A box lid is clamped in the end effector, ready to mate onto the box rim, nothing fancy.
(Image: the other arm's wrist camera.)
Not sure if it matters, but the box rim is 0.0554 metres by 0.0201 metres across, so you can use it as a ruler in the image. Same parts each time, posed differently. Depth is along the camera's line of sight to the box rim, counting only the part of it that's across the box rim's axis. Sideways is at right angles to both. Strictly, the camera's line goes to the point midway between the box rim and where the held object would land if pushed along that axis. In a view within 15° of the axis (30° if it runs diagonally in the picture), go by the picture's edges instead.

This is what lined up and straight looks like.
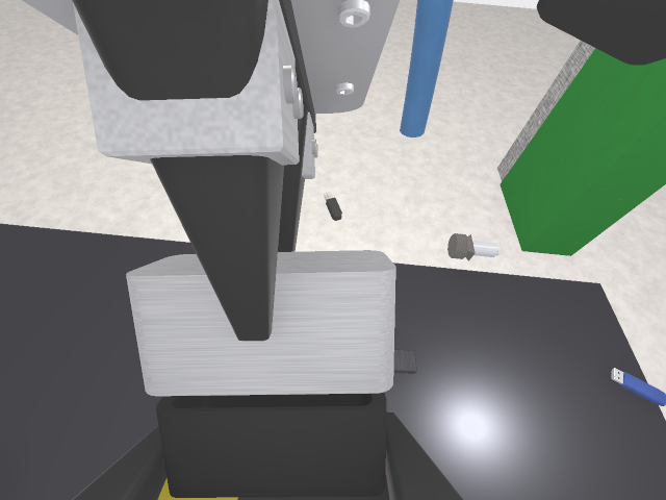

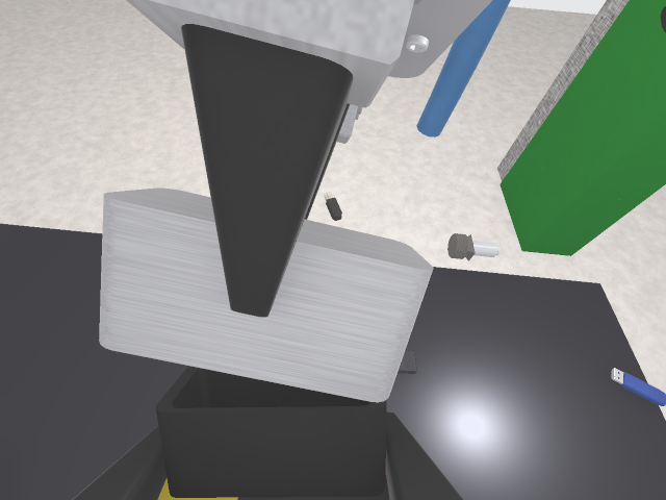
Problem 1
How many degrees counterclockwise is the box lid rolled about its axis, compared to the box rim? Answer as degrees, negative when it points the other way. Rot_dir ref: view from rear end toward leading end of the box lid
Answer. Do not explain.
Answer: 1
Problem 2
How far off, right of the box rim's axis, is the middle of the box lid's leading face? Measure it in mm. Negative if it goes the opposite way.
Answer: -3.6
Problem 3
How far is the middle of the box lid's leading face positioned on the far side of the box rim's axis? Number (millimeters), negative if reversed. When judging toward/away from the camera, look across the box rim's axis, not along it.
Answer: -7.9
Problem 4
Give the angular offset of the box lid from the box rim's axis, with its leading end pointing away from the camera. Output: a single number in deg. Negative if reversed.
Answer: 7
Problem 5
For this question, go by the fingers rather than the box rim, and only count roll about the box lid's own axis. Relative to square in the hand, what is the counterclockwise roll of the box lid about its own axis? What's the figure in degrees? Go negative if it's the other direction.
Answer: 0

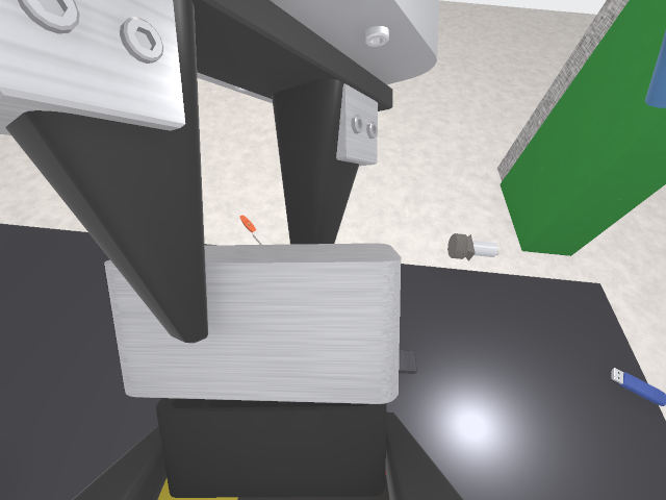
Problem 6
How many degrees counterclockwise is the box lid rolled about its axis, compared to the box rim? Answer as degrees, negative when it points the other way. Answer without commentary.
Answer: -4
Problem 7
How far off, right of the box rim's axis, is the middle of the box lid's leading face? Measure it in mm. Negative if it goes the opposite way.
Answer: -1.8
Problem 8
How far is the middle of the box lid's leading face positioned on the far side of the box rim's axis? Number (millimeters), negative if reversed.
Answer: -6.5
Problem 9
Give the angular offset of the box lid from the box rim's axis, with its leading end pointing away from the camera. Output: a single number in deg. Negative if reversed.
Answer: -1
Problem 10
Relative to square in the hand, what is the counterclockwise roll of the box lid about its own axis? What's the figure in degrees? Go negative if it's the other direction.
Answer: 31

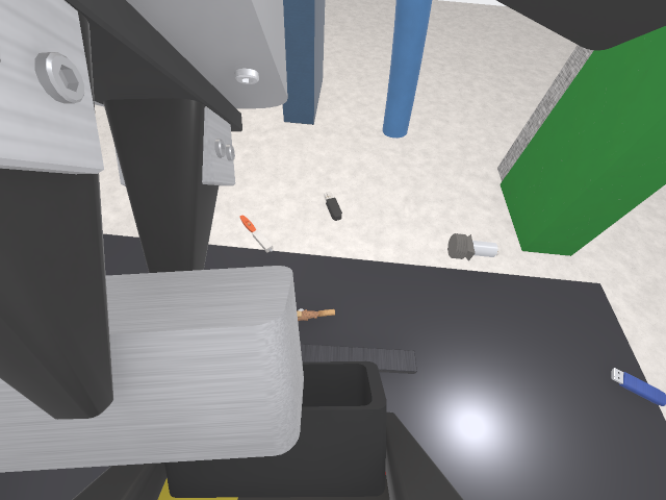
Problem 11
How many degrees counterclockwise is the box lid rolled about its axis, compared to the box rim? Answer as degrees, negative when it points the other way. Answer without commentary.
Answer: 2
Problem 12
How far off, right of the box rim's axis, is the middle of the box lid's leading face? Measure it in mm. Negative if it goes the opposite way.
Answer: -24.6
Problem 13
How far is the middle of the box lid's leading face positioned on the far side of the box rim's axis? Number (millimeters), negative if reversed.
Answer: -4.7
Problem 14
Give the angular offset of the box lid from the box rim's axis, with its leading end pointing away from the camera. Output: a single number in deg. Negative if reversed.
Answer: 8
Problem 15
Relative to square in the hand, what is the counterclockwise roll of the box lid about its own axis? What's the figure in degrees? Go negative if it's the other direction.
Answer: 0

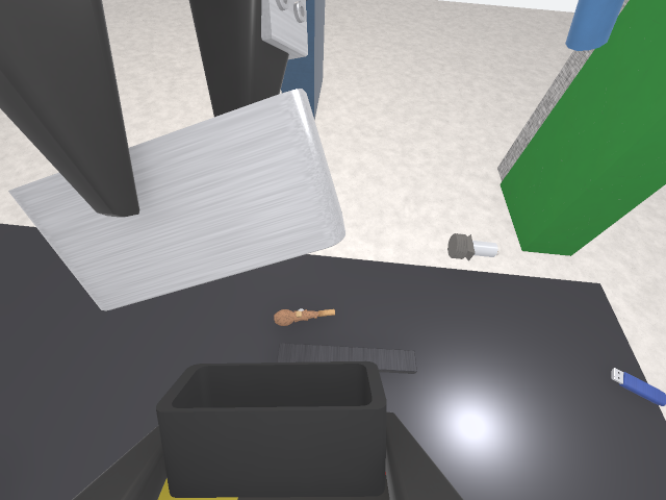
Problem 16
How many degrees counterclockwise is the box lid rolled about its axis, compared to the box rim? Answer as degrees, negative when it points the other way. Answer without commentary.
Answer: -1
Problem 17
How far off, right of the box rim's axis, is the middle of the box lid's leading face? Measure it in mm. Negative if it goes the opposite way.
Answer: -9.2
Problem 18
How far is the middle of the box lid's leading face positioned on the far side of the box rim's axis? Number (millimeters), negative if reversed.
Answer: 3.2
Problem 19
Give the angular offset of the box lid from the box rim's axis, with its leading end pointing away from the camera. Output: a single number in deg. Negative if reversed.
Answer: 9
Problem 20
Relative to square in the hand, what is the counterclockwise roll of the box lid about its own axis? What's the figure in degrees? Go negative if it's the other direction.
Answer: 23

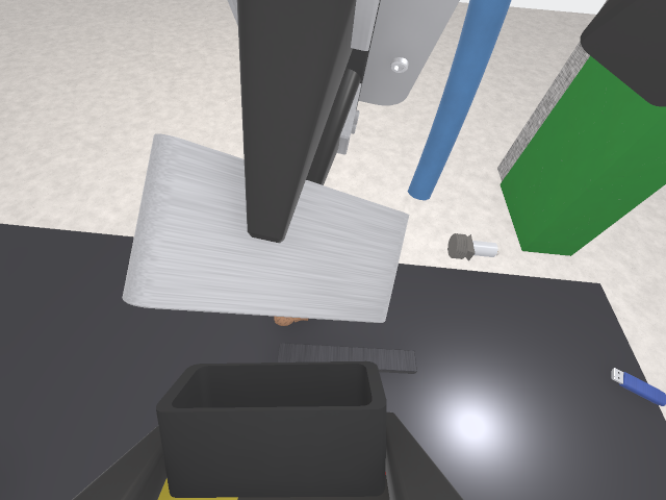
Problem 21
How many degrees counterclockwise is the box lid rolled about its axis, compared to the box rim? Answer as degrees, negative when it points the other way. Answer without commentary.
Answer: 30
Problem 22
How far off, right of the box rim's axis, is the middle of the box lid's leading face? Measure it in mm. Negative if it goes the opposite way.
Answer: -0.2
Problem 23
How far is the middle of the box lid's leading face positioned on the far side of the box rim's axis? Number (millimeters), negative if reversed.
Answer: -2.6
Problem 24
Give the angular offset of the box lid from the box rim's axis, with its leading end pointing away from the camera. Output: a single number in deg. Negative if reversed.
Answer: -6
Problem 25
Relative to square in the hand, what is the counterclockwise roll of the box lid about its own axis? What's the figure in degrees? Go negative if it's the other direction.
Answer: 30

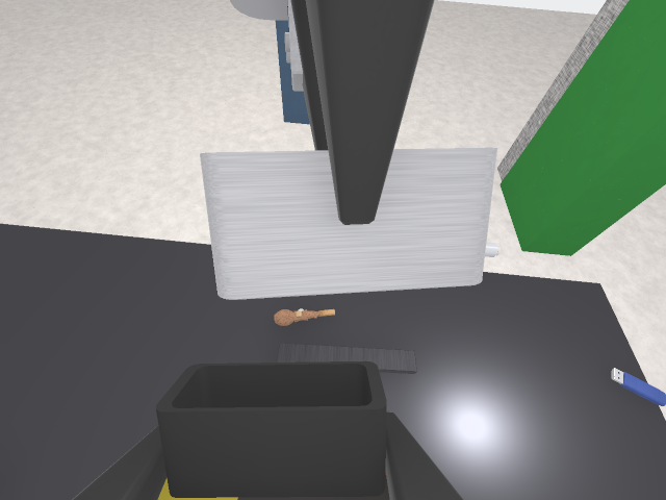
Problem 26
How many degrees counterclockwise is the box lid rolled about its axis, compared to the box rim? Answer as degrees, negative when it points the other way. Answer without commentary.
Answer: 6
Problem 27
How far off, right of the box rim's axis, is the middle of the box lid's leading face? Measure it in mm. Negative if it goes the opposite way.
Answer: 19.2
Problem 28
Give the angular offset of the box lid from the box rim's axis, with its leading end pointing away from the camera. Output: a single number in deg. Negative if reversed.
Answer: 4
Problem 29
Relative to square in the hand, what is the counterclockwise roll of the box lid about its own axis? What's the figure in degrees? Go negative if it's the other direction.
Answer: 0

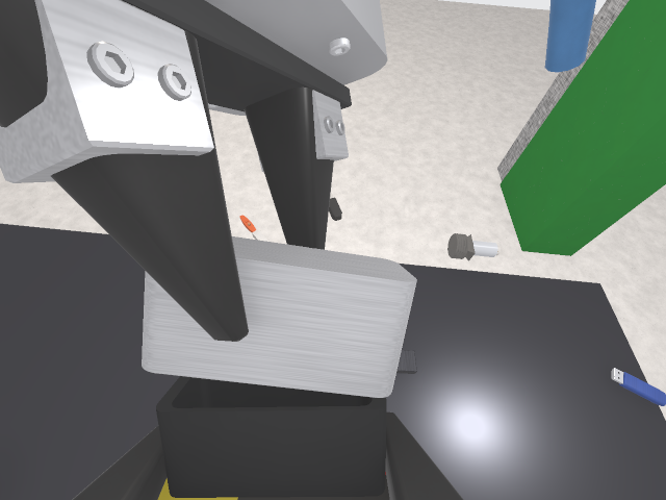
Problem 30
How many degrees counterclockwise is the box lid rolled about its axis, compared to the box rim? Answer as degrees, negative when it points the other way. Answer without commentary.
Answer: 3
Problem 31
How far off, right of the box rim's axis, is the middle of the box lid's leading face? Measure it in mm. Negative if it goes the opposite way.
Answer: 0.1
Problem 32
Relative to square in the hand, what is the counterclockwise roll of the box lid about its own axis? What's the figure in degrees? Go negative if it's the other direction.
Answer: 27
